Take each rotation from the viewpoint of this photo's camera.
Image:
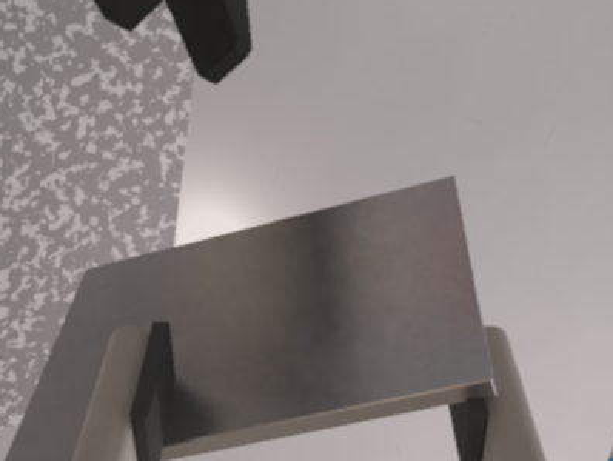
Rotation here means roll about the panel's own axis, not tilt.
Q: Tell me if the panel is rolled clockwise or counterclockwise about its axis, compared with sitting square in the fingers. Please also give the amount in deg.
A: 19° counterclockwise
